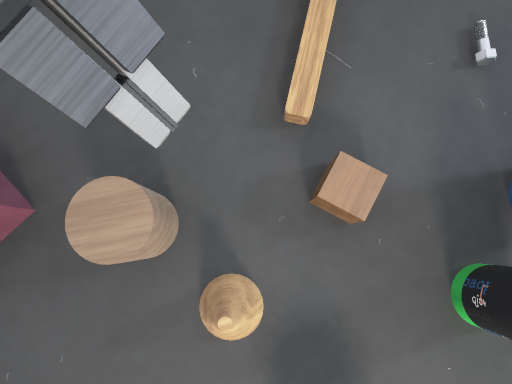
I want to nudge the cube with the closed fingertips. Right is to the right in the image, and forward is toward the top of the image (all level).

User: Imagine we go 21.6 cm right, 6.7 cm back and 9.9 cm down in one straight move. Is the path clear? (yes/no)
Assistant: yes
